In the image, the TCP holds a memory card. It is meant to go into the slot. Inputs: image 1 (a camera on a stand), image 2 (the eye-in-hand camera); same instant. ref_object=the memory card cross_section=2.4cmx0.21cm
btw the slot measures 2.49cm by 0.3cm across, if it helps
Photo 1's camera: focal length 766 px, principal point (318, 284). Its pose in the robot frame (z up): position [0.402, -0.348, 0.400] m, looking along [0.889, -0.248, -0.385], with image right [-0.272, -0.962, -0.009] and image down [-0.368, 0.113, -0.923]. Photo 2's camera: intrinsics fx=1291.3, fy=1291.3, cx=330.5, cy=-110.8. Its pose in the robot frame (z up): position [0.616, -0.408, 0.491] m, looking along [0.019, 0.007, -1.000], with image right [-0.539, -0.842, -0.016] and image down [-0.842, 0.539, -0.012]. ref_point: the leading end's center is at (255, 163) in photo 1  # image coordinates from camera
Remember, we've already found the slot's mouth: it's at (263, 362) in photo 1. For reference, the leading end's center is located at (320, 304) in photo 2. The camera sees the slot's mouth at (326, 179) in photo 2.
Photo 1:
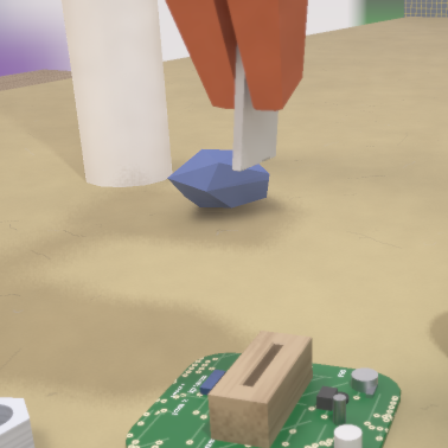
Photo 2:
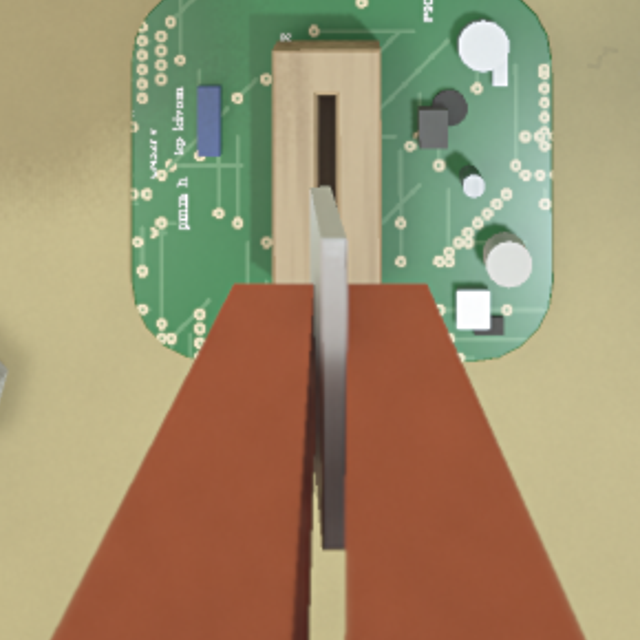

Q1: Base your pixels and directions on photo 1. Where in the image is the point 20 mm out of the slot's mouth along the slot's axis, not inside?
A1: (260, 295)
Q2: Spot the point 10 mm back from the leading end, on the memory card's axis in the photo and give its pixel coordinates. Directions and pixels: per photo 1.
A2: (257, 121)
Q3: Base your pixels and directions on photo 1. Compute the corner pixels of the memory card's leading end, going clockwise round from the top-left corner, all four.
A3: (232, 170), (268, 156), (275, 157), (240, 171)
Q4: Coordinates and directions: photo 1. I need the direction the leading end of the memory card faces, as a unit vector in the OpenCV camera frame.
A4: [-0.07, 0.94, 0.32]
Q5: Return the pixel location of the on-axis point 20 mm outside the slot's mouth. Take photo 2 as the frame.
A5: (323, 211)
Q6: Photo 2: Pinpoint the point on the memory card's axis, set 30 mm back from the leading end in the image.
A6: (333, 386)
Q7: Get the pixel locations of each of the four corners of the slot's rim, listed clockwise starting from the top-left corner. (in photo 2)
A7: (316, 95), (336, 95), (337, 264), (317, 264)
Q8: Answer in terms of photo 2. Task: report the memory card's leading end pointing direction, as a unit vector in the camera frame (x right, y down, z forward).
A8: [-0.04, 0.10, 0.99]
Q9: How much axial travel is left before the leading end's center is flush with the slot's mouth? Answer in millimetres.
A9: 55.7 mm
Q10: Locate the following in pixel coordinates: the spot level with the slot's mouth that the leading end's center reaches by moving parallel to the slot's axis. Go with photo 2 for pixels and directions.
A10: (329, 187)
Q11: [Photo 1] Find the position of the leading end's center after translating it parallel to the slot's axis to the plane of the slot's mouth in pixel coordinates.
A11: (263, 364)
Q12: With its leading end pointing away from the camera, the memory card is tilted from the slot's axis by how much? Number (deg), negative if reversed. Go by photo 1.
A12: -3
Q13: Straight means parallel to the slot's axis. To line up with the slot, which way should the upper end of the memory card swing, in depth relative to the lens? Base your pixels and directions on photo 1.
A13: Toward the lens
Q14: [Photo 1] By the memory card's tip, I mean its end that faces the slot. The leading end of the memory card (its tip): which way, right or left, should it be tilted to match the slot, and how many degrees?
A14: Right, 5°
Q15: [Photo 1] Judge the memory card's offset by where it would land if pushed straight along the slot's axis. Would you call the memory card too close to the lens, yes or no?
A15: Yes
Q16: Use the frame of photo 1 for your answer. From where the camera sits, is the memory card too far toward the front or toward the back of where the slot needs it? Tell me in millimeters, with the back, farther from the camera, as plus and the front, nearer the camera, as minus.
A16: -1.2 mm
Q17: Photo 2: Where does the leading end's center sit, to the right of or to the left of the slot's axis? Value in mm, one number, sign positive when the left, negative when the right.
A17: -0.4
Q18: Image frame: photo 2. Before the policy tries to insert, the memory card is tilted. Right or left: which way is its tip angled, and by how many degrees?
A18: Left, 3 degrees
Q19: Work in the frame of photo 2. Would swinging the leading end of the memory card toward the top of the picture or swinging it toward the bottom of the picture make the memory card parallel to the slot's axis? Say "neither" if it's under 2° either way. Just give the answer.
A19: Up
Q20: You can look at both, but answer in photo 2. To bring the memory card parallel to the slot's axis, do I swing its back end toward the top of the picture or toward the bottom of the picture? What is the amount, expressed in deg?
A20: Down, 5°
